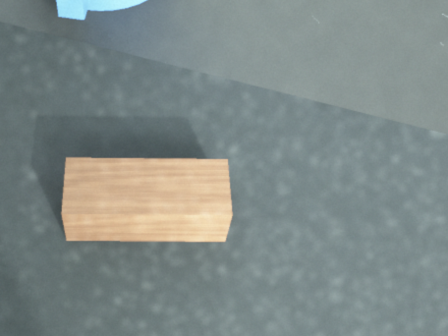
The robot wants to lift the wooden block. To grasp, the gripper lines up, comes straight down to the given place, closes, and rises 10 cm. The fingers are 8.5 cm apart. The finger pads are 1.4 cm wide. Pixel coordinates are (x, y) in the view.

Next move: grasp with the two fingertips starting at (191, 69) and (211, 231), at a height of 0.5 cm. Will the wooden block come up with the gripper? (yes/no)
no
